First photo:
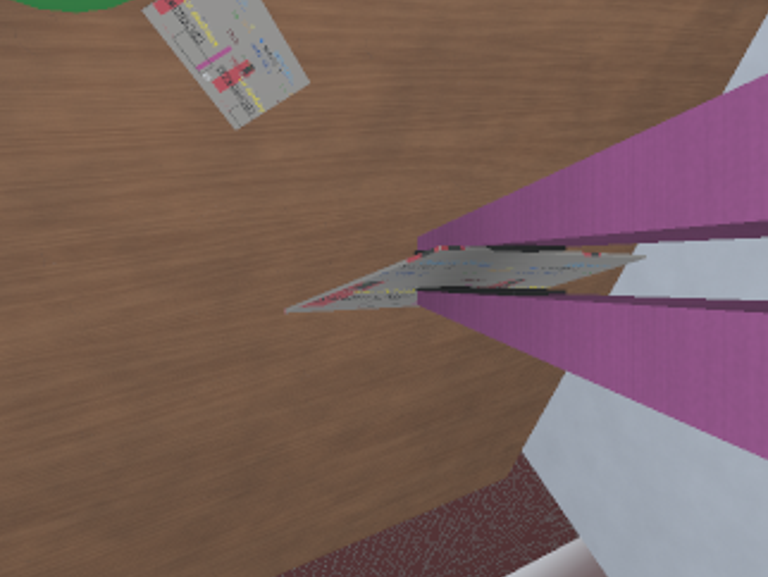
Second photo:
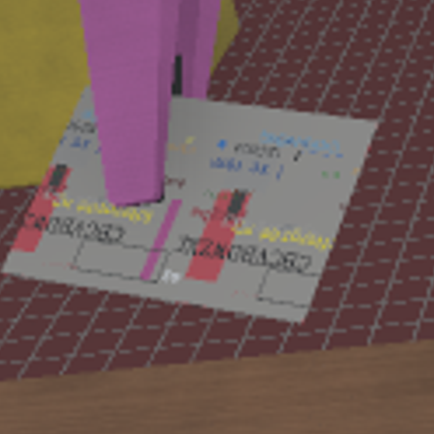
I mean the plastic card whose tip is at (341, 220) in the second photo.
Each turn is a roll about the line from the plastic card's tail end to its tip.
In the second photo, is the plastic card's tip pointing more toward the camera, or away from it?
Toward
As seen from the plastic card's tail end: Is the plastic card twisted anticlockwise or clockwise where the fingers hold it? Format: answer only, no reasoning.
Anticlockwise
